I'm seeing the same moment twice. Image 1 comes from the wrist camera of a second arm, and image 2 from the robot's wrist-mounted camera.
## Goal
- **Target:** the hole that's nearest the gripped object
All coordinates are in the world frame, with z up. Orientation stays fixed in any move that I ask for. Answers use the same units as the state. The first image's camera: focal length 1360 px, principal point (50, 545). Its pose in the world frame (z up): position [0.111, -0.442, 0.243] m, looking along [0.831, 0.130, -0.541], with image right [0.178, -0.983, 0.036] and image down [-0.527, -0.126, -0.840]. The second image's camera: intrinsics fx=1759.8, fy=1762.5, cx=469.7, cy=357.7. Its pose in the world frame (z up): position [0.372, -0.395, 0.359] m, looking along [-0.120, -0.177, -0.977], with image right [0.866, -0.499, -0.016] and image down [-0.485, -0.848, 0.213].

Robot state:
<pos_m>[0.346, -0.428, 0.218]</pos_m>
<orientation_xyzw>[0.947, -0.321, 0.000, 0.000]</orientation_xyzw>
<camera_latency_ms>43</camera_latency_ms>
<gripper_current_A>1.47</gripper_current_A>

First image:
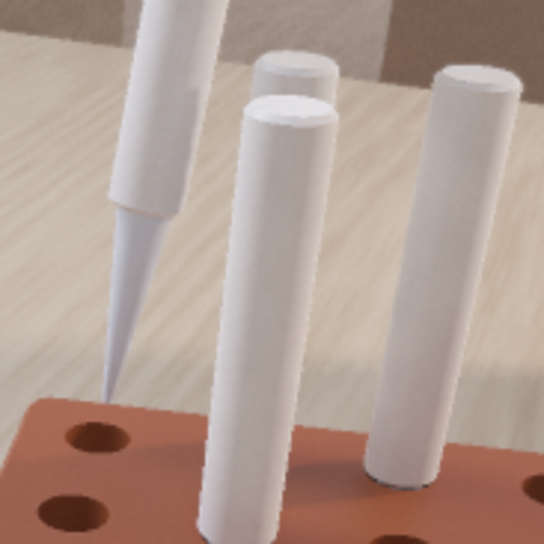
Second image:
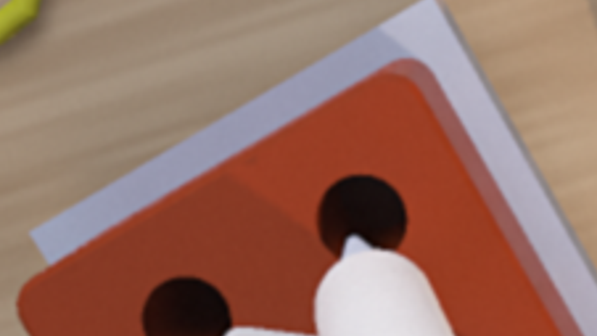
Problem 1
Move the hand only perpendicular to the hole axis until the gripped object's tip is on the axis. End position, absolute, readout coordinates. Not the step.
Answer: [0.347, -0.426, 0.218]
